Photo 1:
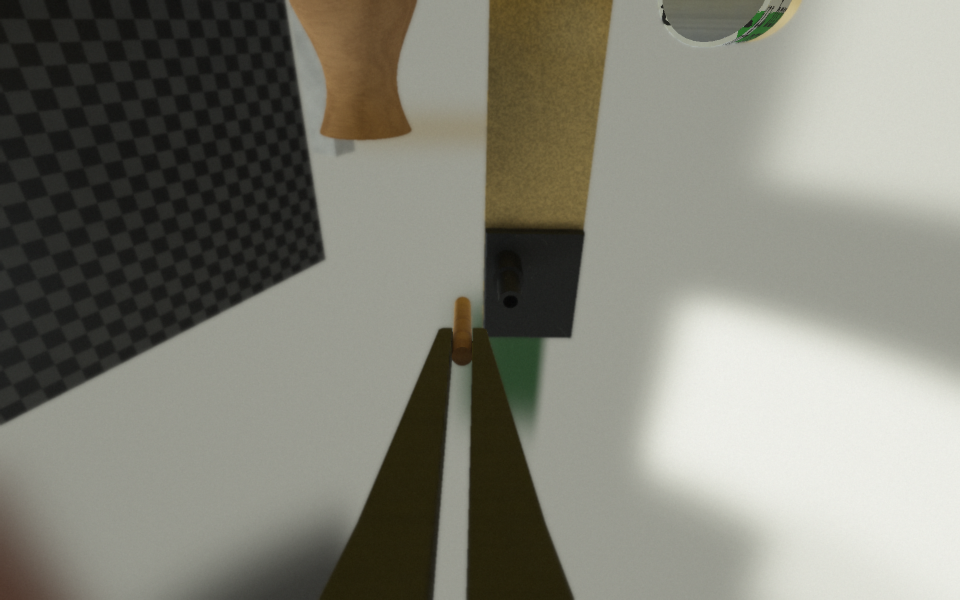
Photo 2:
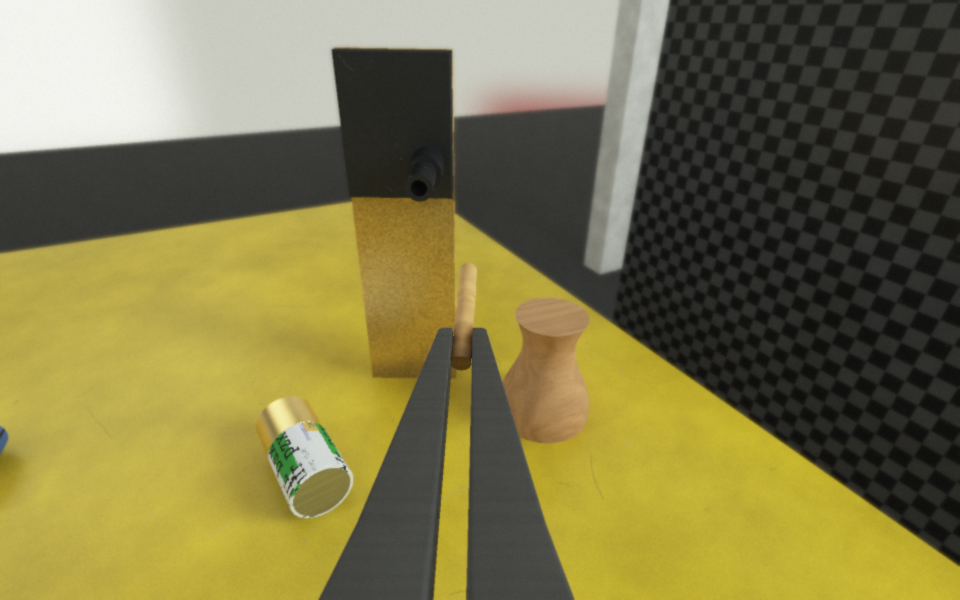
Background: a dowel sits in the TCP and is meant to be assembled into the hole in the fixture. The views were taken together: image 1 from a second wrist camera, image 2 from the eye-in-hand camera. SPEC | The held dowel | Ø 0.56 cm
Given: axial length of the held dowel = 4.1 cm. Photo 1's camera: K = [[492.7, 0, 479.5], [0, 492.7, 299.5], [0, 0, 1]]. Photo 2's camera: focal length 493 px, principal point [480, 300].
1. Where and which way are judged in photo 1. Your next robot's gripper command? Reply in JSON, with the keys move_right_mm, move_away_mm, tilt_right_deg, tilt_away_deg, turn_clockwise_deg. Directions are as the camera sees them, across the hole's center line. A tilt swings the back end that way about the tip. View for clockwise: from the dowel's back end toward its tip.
{"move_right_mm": 18.2, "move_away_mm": 18.3, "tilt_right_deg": -2, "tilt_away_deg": 11, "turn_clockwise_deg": 0}
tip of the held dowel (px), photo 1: [462, 304]
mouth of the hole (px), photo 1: [510, 301]
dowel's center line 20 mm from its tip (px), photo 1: [462, 326]
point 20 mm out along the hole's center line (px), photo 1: [513, 327]
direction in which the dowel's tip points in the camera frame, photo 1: [-0.03, -0.33, 0.94]
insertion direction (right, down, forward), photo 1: [0.00, -0.50, 0.87]
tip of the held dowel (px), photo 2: [468, 269]
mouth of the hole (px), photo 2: [418, 188]
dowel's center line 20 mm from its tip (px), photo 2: [465, 309]
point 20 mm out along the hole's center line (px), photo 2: [412, 206]
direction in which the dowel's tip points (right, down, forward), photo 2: [0.03, -0.65, 0.76]
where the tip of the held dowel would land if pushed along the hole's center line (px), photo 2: [470, 232]
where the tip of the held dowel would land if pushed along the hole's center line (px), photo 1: [465, 263]
